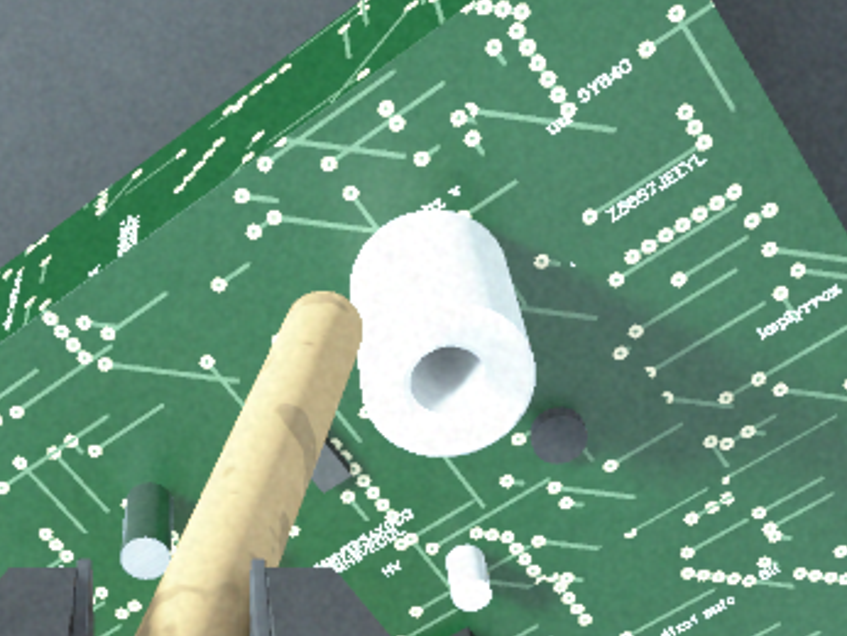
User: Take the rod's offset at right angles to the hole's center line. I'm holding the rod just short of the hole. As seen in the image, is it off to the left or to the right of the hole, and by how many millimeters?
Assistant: To the left, 7.8 mm

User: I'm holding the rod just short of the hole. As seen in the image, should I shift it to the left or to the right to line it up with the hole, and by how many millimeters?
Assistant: To the right, 7.8 mm

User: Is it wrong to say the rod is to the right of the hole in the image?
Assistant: Yes

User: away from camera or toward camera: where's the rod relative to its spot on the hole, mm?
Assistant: toward camera, 10.2 mm

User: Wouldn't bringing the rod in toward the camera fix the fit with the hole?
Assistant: No

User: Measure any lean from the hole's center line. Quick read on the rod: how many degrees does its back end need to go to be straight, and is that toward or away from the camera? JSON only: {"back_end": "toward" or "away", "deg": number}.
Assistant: {"back_end": "away", "deg": 5}

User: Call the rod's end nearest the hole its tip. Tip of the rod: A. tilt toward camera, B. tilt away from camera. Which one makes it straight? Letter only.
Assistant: A

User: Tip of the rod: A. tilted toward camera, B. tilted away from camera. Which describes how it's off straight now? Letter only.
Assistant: B

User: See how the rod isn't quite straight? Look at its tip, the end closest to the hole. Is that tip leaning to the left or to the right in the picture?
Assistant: Right

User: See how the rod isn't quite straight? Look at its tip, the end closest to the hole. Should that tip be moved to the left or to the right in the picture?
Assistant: Left

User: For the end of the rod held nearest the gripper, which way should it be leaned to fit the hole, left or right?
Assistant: right
